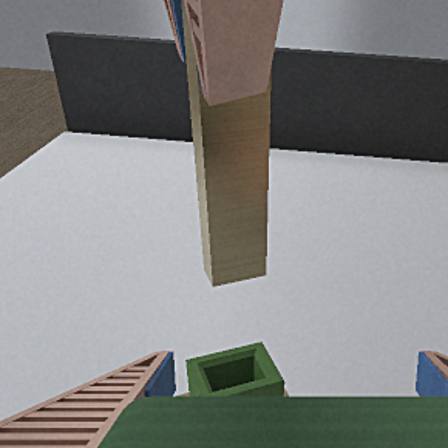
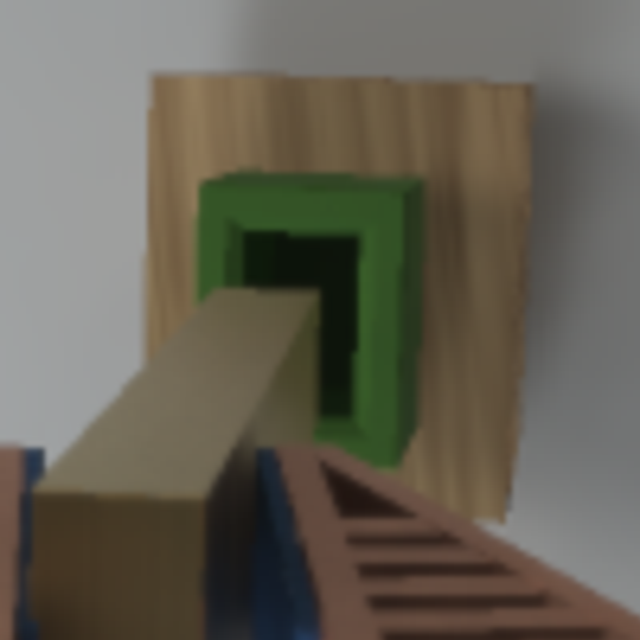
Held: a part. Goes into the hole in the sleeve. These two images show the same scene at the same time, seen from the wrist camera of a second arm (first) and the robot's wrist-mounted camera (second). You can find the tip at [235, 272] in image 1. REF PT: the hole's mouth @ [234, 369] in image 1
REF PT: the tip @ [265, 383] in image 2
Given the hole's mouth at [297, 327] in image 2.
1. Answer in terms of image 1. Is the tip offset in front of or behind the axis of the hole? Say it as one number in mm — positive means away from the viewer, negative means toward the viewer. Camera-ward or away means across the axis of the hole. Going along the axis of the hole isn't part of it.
-2.3
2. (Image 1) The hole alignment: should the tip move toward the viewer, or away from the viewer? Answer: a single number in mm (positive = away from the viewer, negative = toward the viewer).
2.3
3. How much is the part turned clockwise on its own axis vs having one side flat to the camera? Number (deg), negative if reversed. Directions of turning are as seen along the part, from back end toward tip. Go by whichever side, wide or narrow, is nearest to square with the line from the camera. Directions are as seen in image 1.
-18
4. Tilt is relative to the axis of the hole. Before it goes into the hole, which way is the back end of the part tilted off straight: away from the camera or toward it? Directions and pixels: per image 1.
The back end is tilted 3° toward the camera.
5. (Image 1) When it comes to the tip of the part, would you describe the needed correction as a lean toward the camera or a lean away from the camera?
Toward
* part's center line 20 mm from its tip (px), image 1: [233, 211]
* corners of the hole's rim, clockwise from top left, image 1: [202, 364], [254, 352], [266, 374], [212, 388]
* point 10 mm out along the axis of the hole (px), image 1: [233, 348]
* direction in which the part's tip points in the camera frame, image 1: [-0.04, 0.74, 0.68]
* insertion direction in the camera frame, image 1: [-0.05, 0.77, 0.64]
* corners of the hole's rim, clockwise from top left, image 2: [242, 231], [359, 236], [352, 422], [236, 416]
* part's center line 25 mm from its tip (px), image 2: [233, 438]
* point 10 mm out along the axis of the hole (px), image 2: [285, 338]
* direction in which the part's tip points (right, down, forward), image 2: [0.18, -0.14, 0.97]
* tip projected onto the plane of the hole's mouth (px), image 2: [320, 328]
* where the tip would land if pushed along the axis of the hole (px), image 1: [236, 374]
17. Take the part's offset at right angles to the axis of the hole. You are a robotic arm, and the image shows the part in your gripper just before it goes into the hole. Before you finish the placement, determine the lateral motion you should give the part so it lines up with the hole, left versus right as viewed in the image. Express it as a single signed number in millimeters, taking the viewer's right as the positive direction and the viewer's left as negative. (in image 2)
-2.4 mm
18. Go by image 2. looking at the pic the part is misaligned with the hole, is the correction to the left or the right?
to the left
